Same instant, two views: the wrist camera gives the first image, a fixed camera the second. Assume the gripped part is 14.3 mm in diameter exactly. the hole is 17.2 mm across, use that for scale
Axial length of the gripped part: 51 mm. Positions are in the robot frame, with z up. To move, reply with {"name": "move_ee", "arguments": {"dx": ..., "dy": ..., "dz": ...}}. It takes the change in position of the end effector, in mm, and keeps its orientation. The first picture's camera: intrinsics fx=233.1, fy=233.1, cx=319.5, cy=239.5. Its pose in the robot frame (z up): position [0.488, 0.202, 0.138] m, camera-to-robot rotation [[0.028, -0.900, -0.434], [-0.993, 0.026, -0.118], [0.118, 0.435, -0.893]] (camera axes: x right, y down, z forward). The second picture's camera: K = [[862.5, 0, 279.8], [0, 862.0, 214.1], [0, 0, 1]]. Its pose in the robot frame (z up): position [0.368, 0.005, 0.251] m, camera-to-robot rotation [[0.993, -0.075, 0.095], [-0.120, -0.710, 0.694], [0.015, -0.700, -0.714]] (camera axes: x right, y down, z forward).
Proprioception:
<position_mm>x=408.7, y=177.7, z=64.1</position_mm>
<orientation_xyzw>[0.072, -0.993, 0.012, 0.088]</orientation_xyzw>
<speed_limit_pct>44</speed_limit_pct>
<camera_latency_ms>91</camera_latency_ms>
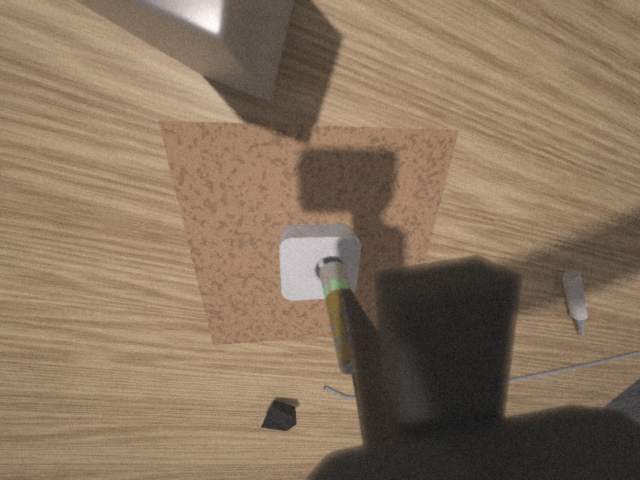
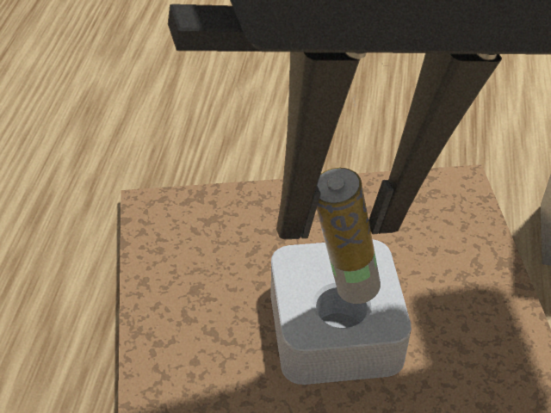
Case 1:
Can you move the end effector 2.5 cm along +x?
{"name": "move_ee", "arguments": {"dx": 25.0, "dy": 0.0, "dz": 0.0}}
